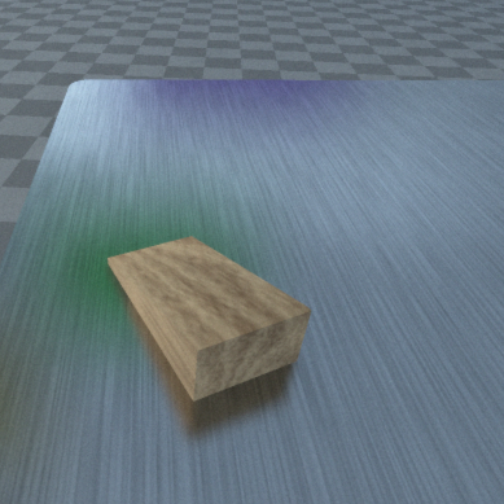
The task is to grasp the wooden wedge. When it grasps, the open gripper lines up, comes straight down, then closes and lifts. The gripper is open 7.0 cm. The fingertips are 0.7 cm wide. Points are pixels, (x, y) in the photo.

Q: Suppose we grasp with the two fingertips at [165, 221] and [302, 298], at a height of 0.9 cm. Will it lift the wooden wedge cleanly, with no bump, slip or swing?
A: No
